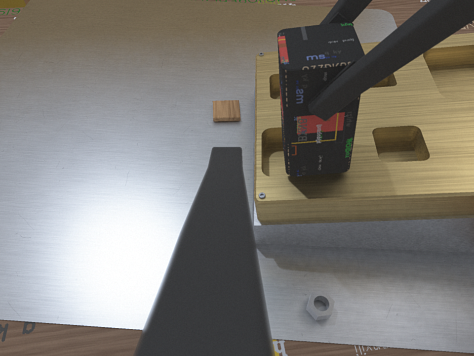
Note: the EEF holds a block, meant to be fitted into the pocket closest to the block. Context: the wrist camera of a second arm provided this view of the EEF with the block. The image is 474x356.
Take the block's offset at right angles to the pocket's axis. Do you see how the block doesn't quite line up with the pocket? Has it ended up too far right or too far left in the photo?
It's ended up too far right.
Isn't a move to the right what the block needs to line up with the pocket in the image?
No
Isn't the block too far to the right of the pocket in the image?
Yes
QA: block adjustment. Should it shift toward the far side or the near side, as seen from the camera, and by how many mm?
Far side, 5.5 mm
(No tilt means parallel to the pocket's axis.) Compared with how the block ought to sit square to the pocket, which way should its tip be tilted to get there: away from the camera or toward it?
Away from the camera
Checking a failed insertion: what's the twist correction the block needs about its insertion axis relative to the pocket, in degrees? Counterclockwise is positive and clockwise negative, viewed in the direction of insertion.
-2°
